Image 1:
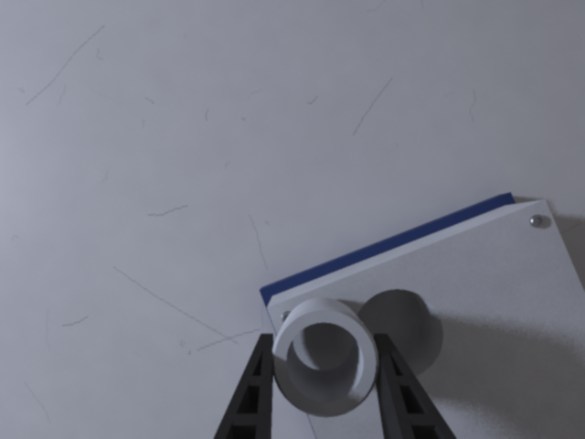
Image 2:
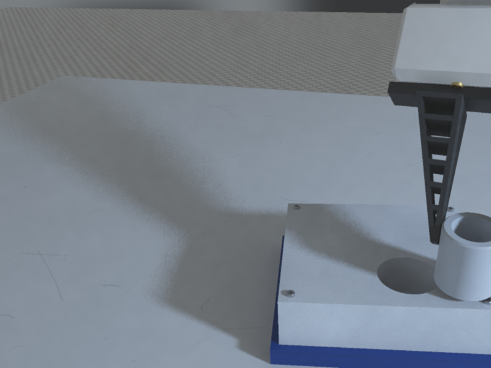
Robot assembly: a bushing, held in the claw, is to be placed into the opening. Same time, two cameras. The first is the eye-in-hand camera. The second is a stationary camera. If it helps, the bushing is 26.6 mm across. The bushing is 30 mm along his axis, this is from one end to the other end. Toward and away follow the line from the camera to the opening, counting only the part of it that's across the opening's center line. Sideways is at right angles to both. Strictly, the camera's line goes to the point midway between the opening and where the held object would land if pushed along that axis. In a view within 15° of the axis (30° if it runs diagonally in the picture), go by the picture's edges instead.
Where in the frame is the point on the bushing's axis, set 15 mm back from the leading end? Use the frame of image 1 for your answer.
x=323, y=349

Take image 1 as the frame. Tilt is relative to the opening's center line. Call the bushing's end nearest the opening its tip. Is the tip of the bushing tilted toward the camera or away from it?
away

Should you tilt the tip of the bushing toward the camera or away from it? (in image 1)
toward

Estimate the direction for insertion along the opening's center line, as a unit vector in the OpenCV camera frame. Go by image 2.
[0.05, 0.89, 0.46]

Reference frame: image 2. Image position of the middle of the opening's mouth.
x=408, y=275

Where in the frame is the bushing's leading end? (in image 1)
x=322, y=339

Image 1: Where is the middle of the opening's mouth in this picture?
x=398, y=334

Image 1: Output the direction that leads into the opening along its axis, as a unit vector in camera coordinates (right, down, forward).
[0.03, 0.04, 1.00]

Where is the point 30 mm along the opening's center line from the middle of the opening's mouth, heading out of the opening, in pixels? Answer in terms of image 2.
x=413, y=221

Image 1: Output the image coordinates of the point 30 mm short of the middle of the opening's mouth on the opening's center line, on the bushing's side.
x=426, y=363

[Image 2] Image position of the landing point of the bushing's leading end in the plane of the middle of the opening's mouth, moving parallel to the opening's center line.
x=463, y=287

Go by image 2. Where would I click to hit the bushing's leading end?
x=464, y=280

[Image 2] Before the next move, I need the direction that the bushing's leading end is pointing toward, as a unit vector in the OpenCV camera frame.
[0.06, 0.85, 0.53]

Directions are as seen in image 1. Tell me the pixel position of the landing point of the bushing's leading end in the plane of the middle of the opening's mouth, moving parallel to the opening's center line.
x=321, y=336

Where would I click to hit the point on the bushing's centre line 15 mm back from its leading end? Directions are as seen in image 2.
x=469, y=255
